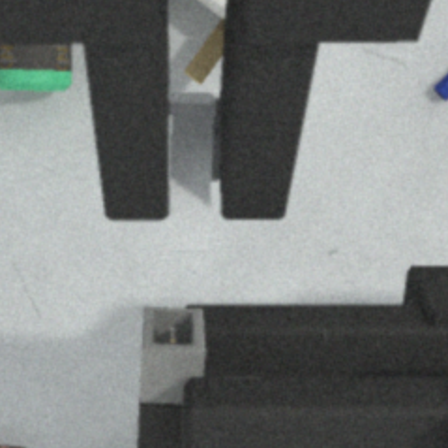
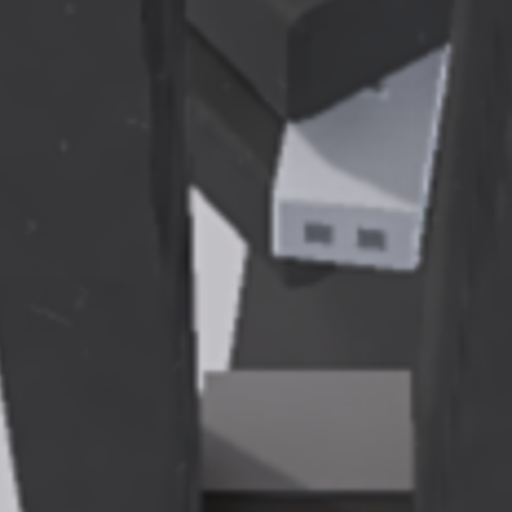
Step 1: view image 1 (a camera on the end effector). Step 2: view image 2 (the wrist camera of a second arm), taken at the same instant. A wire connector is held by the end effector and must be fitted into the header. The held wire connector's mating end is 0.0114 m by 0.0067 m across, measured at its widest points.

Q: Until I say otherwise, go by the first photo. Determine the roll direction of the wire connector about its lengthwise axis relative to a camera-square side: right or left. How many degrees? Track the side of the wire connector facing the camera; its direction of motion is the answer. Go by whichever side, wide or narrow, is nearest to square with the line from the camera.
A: right, 1 degree
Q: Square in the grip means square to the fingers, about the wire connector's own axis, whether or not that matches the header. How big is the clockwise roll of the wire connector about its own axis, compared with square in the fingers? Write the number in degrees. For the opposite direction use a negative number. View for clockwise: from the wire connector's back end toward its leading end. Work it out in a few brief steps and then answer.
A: Across its leading end, its midline runs from [169, 242] to [207, 243]
Square in the fingers, that would run from [169, 242] to [207, 243]
So it's rolled about 0°
Final answer: 0
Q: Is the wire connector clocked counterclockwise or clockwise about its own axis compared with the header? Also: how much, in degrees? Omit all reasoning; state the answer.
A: clockwise, 1 degree
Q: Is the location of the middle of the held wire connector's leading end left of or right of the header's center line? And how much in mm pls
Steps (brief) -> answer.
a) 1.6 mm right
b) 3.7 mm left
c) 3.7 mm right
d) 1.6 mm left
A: Leading end at [188, 242], header at [173, 327]
Gap along the axis ≈ 15.0 mm
Pushed straight in, it lands at [182, 319]
Its miss has a component of 8.9 px right
Scale that way ≈ 5.59 px/mm
Offset = 8.9 / 5.59 = 1.6 mm
Final answer: a
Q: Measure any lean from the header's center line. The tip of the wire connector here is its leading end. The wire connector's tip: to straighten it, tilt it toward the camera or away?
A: Away, by 9°.
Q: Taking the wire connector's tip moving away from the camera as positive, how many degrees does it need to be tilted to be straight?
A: 9°
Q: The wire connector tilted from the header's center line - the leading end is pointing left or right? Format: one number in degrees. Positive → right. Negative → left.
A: 3
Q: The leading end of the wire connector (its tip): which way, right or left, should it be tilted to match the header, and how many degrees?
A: Left, 3°
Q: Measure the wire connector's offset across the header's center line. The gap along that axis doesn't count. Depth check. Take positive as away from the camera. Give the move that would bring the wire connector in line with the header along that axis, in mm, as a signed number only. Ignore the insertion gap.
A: -3.3
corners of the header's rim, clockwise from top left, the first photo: [153, 310], [192, 312], [194, 345], [152, 343]
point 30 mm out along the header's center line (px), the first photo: [184, 166]
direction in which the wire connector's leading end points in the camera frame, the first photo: [-0.01, 0.94, 0.35]
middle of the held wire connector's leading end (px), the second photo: [344, 236]
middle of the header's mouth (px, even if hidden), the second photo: [304, 408]
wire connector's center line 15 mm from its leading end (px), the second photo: [369, 94]
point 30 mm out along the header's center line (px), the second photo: [301, 102]
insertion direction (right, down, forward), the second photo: [0.00, 0.92, -0.40]
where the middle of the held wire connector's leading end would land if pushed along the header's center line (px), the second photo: [347, 395]
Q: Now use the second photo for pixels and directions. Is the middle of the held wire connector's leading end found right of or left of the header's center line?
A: right
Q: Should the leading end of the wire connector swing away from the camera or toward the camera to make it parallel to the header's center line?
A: away
